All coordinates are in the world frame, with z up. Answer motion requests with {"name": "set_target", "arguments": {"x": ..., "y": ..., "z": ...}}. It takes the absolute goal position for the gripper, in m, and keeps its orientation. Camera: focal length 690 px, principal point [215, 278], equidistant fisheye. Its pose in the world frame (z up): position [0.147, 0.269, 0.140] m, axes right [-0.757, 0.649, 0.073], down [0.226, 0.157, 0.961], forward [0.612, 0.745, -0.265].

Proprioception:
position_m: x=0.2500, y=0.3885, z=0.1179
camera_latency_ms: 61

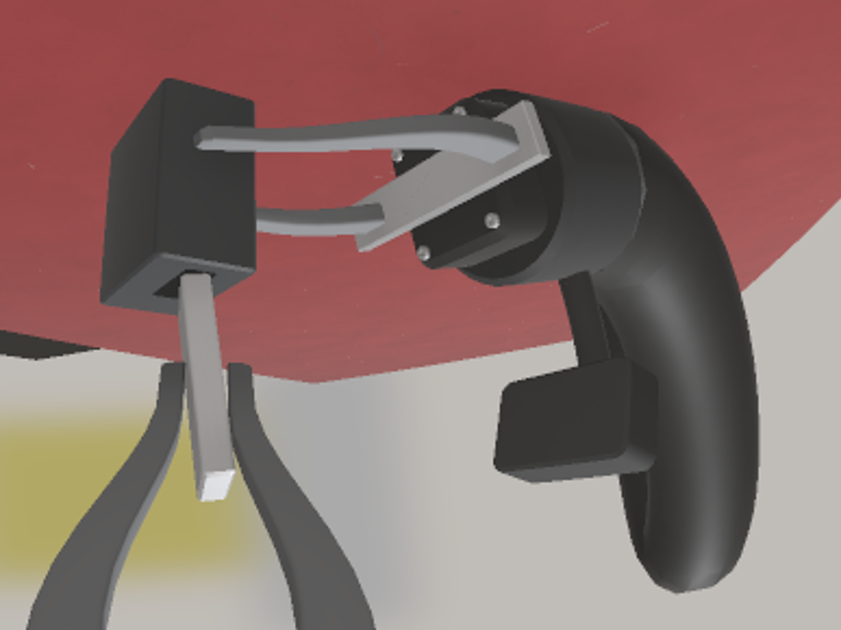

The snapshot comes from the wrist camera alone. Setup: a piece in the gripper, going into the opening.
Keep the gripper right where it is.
{"name": "set_target", "arguments": {"x": 0.2500, "y": 0.3885, "z": 0.1179}}
